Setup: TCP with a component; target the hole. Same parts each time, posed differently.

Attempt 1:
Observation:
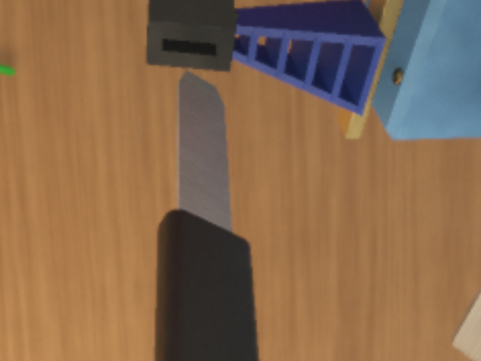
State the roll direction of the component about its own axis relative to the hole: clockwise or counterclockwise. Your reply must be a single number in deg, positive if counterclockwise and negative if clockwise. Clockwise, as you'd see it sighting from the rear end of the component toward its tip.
-24

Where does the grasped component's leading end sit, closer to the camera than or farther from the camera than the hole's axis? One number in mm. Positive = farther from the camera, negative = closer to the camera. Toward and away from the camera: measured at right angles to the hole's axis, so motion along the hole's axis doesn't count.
+4.1

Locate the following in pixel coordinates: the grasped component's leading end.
[200, 79]

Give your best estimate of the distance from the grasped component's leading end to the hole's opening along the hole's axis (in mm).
8.9

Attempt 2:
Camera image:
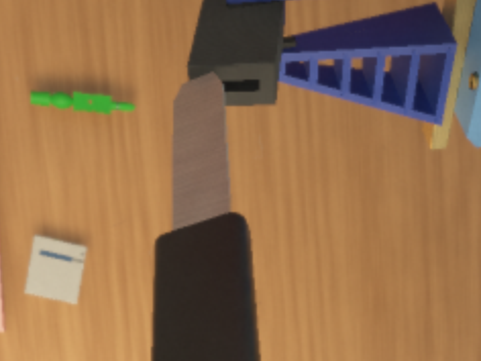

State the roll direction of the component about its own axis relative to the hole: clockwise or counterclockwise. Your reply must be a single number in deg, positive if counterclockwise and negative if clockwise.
+15

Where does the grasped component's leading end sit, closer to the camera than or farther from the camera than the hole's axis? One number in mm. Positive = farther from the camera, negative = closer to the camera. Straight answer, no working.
-0.7

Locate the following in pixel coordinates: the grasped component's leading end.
[198, 79]

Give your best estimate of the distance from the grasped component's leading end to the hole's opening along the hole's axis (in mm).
1.7

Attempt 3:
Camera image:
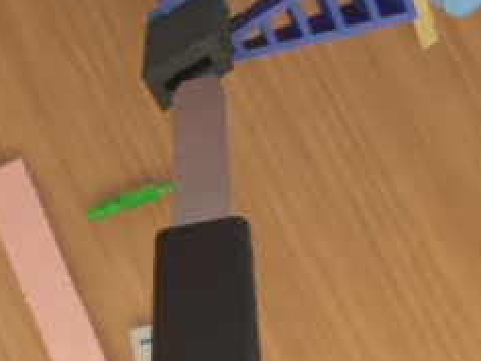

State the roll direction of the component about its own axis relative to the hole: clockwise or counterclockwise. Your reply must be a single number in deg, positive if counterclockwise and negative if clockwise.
-18

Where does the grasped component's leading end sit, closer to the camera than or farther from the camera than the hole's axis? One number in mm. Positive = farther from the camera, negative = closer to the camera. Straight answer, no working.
-3.3

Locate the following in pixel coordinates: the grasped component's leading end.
[198, 79]

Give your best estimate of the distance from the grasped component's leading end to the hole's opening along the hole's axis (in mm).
11.0

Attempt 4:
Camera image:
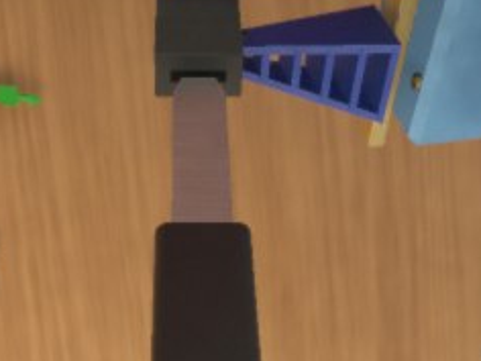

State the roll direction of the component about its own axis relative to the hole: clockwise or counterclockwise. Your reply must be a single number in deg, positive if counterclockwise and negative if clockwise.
0

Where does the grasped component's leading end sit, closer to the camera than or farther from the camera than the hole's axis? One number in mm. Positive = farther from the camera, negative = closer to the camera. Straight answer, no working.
0.0

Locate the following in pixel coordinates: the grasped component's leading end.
[198, 79]

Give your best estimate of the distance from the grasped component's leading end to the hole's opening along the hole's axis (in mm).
1.6

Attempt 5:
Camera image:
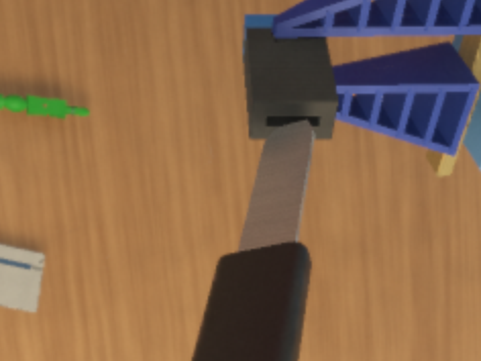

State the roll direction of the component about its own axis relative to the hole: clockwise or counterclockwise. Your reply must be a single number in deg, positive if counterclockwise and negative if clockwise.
+21

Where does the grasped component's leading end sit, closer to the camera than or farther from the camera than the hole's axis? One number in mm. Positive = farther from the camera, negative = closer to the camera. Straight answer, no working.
-0.1

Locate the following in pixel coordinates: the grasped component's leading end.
[292, 125]

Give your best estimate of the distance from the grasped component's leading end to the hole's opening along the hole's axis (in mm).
1.9

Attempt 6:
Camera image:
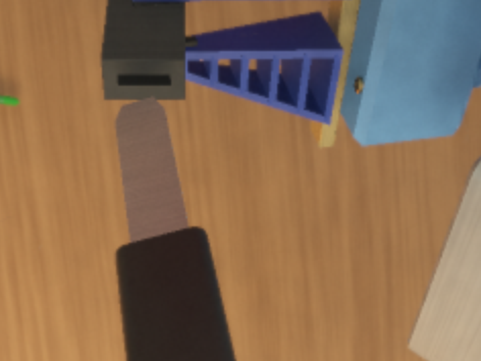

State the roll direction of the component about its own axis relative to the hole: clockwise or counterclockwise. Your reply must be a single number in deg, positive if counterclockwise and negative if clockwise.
+12

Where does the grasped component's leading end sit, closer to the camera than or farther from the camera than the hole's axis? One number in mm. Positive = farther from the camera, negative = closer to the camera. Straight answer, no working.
-0.5

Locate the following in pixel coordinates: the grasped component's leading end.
[137, 102]

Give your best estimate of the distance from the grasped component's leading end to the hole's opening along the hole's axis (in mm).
12.7

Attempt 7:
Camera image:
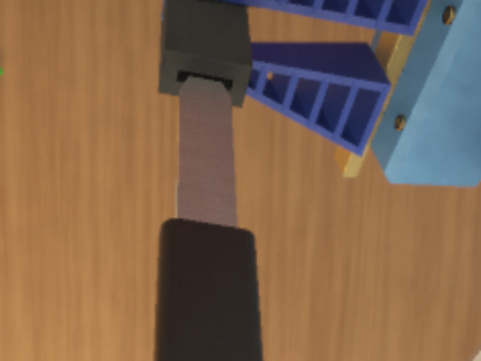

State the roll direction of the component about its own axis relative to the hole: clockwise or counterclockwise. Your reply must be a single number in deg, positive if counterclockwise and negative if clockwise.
0

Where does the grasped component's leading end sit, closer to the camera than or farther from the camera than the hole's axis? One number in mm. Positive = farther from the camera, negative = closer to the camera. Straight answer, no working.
-0.1

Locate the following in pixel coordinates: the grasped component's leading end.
[204, 81]

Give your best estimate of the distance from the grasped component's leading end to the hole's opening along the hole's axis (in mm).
0.4

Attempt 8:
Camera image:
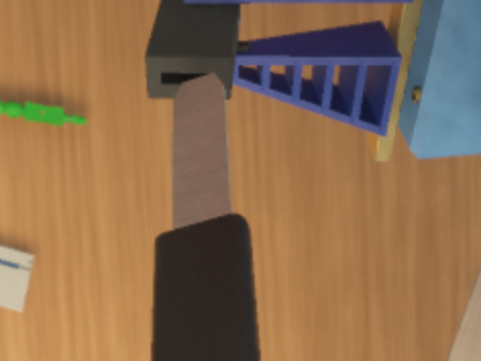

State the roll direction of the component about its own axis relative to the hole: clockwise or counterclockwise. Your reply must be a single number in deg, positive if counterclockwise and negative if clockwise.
+17

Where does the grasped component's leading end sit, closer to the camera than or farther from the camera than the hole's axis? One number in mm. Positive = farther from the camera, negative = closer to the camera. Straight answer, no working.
-3.9

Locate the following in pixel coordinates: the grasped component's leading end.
[198, 79]

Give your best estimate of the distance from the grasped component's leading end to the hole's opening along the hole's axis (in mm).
6.8
